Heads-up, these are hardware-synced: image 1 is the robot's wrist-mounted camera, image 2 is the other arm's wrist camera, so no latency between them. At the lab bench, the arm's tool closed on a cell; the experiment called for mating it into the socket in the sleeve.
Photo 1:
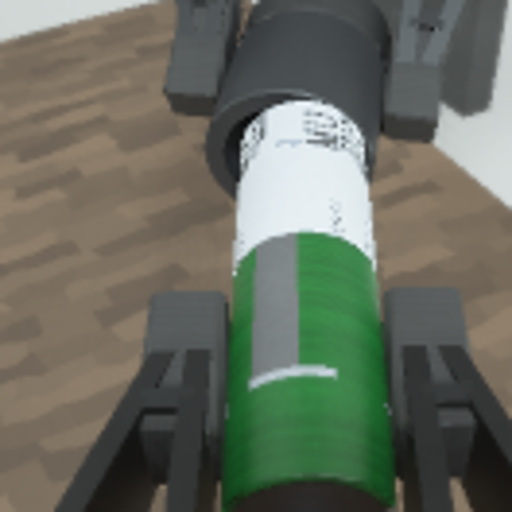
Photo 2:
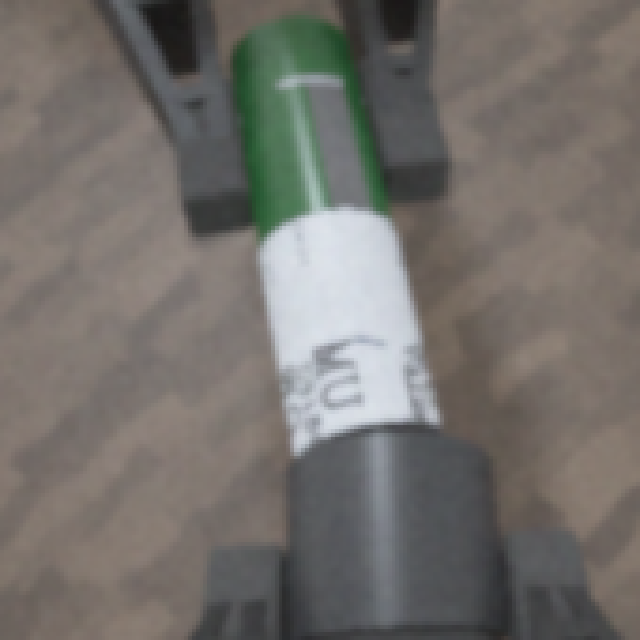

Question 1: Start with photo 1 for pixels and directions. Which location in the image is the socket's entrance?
(288, 160)
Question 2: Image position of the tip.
(302, 151)
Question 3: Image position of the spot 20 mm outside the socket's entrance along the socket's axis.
(265, 252)
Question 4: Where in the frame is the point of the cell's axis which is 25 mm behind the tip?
(304, 262)
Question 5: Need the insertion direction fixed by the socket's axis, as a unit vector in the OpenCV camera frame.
[0.14, -0.76, 0.63]
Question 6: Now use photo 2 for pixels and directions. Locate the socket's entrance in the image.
(389, 469)
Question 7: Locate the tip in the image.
(369, 449)
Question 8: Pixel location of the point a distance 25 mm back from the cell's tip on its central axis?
(333, 274)
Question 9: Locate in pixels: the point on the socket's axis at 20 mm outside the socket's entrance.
(383, 331)
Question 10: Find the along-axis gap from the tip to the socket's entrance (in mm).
1.5
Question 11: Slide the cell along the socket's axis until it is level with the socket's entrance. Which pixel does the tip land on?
(369, 460)
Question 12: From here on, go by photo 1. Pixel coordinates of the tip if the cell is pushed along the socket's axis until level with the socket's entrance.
(304, 144)
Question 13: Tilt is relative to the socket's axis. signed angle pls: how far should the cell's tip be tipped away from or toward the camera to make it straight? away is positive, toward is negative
-6.0°
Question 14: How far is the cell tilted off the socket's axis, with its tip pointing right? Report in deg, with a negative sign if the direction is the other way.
-8.0
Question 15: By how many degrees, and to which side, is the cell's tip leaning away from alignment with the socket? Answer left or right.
8.0 degrees, left
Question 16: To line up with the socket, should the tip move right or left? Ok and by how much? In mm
1.8 mm left
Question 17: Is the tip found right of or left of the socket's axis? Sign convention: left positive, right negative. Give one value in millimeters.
-1.8
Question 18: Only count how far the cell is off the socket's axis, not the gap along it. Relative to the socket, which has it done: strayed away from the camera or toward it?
toward
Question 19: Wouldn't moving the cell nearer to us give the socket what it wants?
No
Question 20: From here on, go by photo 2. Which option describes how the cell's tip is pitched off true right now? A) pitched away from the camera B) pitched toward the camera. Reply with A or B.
A
